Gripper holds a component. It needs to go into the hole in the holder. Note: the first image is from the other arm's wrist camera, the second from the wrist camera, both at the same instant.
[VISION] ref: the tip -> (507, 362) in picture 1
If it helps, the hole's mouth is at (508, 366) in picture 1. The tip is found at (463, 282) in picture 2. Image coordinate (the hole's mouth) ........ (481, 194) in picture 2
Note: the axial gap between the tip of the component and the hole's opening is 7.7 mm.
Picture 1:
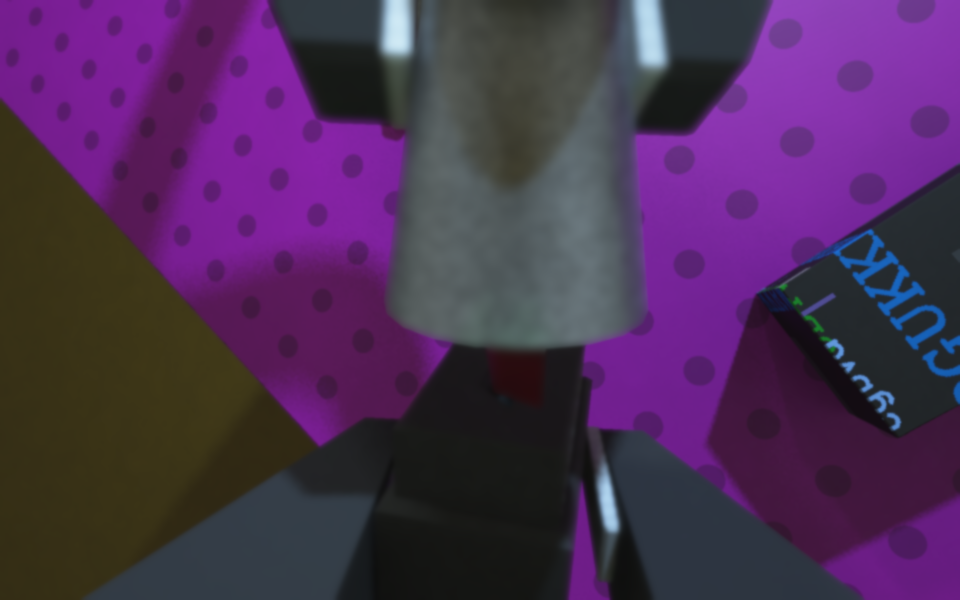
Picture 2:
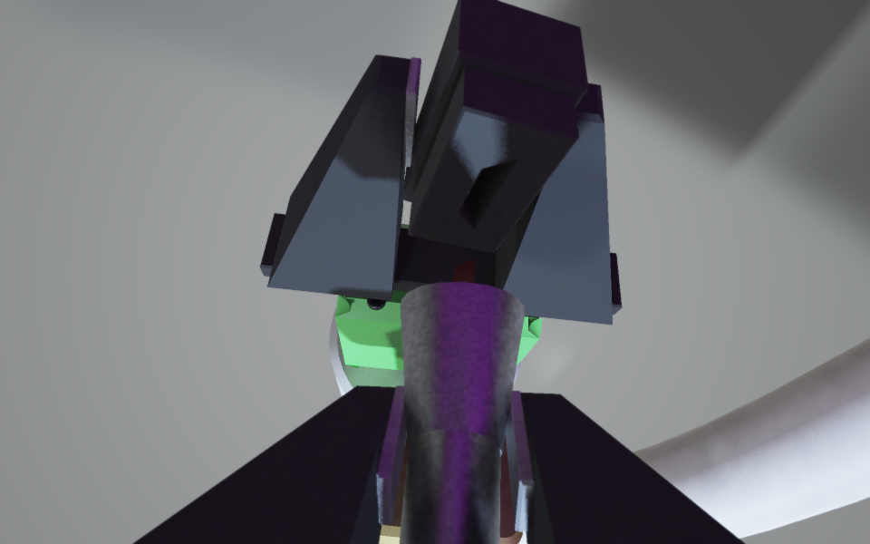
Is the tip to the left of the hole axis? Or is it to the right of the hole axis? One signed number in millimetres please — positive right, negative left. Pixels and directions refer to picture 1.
-0.2

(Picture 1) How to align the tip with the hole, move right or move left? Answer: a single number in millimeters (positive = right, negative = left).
0.2

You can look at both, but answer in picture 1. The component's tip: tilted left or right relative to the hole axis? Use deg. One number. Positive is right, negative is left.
1

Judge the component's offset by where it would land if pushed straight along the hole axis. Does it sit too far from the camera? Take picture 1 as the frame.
No.

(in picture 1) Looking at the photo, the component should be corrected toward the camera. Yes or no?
No

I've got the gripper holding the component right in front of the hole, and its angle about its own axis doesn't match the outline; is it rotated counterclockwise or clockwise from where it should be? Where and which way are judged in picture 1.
It's rotated 18° counterclockwise from where it should be.

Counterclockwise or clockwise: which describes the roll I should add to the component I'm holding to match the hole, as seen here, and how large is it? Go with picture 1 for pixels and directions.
Clockwise, 18°.

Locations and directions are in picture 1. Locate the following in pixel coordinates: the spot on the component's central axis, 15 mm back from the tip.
(512, 190)

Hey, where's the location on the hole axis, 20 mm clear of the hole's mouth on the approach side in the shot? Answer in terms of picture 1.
(517, 194)

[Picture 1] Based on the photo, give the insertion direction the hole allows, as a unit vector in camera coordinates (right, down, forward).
[-0.03, 0.94, 0.34]

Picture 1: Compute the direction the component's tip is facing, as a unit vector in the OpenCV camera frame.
[-0.01, 0.94, 0.33]

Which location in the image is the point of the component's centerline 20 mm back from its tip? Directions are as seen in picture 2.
(457, 396)

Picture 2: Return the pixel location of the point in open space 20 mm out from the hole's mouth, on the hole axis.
(479, 310)

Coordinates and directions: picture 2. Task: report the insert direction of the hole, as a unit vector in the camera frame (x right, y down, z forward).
[0.06, -0.86, 0.51]

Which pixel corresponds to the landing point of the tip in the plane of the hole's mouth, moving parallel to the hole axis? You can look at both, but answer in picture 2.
(465, 245)

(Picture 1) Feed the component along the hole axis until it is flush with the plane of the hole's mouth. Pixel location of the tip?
(503, 438)
